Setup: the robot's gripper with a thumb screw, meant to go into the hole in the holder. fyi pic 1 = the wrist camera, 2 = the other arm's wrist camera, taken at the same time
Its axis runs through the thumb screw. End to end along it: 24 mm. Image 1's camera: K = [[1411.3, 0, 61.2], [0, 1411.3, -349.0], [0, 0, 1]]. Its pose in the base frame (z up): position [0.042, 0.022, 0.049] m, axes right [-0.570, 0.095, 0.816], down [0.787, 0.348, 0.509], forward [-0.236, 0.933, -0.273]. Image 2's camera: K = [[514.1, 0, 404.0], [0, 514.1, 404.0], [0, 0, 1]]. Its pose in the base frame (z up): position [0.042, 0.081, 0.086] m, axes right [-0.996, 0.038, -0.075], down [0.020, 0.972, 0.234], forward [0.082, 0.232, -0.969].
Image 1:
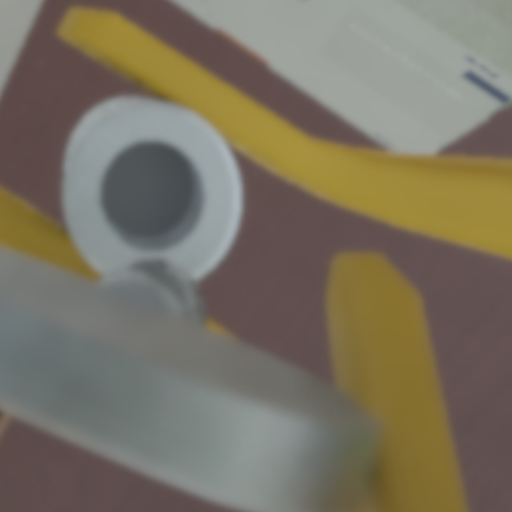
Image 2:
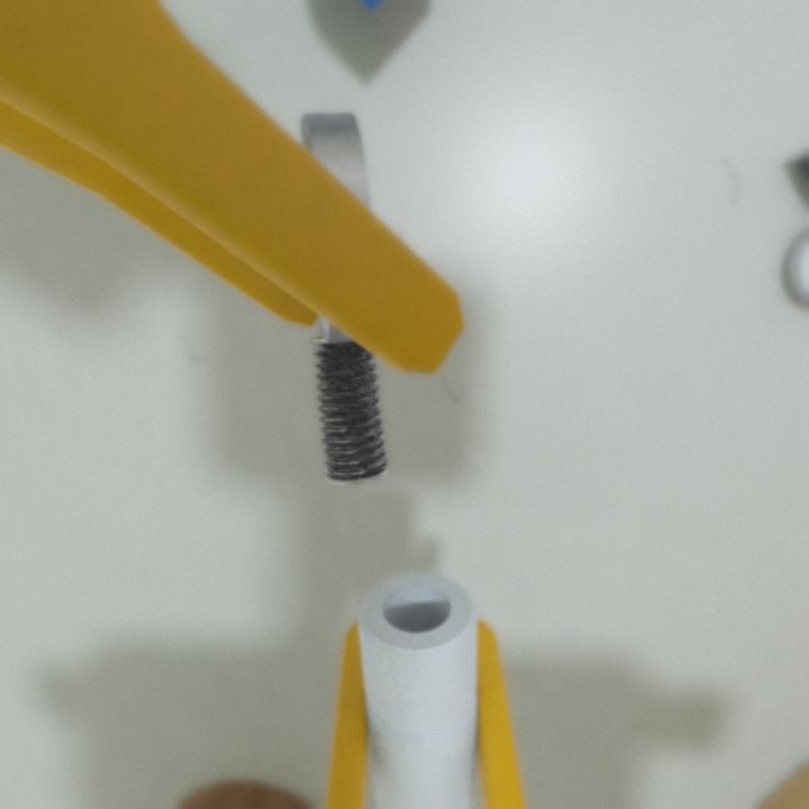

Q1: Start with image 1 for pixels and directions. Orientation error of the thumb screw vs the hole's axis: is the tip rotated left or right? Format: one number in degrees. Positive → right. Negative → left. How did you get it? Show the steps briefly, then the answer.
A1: Tip at (156, 314)
20 mm back along its center line: (92, 370)
If it were straight, that would be at (189, 408)
The difference has a component of 96.1 px left
At about 29.43 px/mm, that's 96.1 / 29.43 = 3.3 mm
Its back end leans asin(3.3 / 20) = 9° that way, so its tip points right
Answer: 9
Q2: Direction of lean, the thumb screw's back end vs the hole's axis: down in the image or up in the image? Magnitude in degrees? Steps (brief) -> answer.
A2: Tip at (156, 314)
20 mm back along its center line: (92, 370)
If it were straight, that would be at (189, 408)
The difference has a component of 35.4 px up in the image
At about 32.63 px/mm, that's 35.4 / 32.63 = 1.1 mm
Its back end leans asin(1.1 / 20) = 3° that way, so its tip points down in the image
Answer: Up, 3°
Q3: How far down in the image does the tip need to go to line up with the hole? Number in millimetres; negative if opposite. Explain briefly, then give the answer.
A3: Tip at (156, 314), hole at (152, 195)
Gap along the axis ≈ 13.9 mm
Pushed straight in, it lands at (142, 276)
Its miss has a component of 81.0 px down in the image
Scale that way ≈ 18.85 px/mm
Offset = 81.0 / 18.85 = 4.3 mm
Answer: -4.3
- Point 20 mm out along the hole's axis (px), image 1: (176, 230)
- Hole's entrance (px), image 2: (416, 607)
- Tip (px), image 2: (357, 475)
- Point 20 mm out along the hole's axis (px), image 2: (406, 389)
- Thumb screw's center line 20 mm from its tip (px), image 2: (328, 197)
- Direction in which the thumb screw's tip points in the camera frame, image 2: [0.08, 0.98, 0.17]
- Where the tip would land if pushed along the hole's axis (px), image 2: (369, 622)
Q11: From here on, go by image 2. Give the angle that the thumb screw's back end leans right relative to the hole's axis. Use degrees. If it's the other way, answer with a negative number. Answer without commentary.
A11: -1
